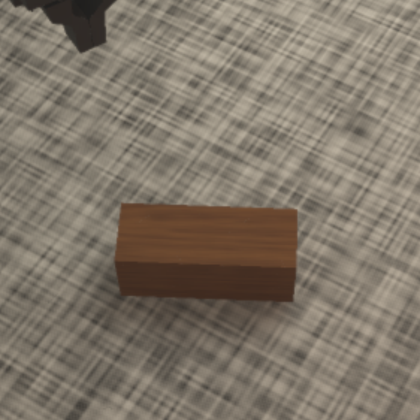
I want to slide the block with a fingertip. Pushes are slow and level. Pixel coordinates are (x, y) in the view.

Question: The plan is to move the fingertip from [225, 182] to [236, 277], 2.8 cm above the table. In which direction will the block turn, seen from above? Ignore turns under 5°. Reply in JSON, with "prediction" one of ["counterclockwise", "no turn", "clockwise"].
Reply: {"prediction": "clockwise"}
